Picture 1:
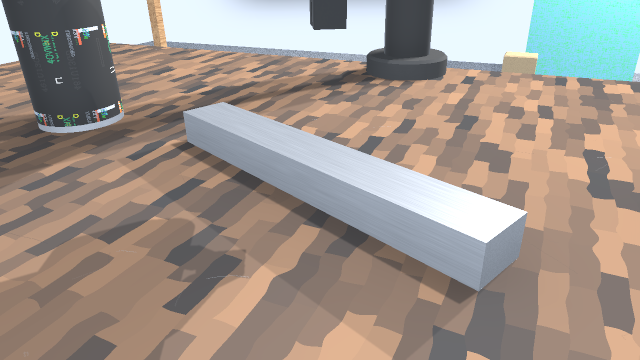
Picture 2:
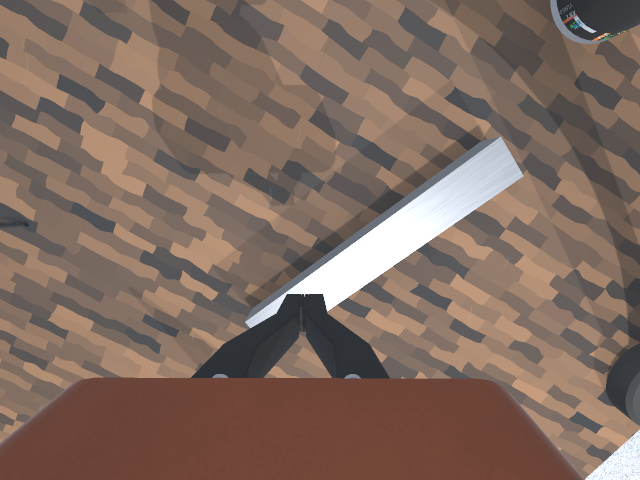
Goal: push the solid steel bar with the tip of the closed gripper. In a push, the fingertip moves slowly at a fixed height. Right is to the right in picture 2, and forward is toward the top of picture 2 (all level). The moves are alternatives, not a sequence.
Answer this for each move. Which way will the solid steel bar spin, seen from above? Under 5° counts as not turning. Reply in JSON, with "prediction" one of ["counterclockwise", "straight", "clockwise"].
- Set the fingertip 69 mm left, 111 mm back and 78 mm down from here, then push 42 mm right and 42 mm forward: {"prediction": "straight"}
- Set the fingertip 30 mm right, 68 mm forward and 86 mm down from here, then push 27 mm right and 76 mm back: {"prediction": "clockwise"}
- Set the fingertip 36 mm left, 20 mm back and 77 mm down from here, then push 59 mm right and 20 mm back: {"prediction": "counterclockwise"}
